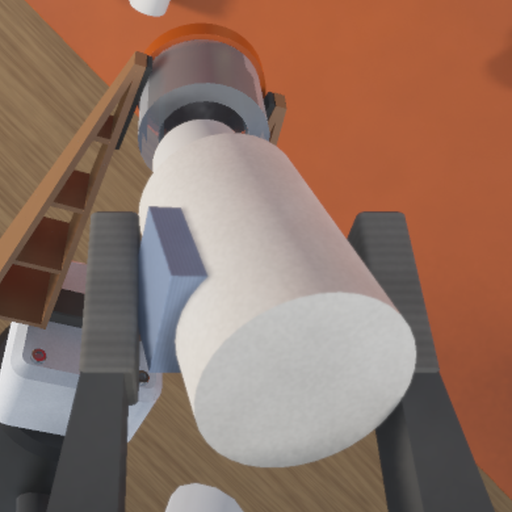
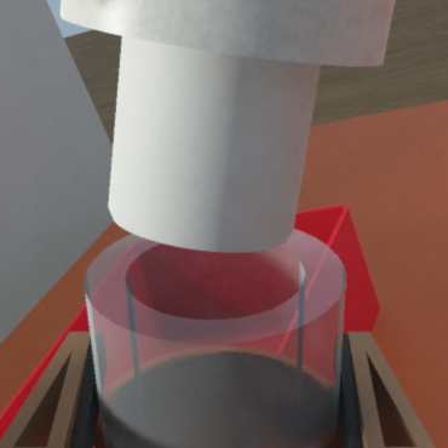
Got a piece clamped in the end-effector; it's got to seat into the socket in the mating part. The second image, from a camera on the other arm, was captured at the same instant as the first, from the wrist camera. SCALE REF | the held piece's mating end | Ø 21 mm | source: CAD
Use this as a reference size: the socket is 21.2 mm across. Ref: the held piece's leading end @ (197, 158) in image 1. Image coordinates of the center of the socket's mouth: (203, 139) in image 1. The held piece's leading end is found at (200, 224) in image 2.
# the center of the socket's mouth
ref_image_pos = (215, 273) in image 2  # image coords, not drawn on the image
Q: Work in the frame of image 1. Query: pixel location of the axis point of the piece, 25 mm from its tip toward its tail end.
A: (227, 220)

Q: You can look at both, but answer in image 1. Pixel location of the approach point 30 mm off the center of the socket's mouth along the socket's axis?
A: (209, 226)

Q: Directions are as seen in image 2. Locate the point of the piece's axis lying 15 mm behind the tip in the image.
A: (217, 88)

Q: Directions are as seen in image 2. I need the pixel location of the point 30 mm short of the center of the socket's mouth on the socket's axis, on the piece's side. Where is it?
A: (206, 8)

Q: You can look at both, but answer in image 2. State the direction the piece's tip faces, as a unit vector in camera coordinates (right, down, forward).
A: [-0.14, 0.91, 0.40]

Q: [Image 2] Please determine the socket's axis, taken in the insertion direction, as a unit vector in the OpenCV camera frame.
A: [0.01, 0.82, 0.57]

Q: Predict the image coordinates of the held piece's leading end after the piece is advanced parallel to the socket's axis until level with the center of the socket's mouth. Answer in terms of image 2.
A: (202, 277)

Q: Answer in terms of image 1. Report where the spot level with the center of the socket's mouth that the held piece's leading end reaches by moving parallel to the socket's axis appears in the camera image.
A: (196, 141)

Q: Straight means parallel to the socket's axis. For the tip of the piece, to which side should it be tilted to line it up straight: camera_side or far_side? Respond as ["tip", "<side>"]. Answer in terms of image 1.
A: ["tip", "camera_side"]

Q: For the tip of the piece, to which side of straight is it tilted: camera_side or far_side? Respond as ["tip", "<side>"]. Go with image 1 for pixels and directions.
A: ["tip", "far_side"]

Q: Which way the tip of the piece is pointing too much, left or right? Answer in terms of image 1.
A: It points too much to the left.

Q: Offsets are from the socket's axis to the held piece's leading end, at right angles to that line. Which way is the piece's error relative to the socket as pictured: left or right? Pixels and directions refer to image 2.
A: Left

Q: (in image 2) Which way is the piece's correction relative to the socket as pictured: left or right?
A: Right
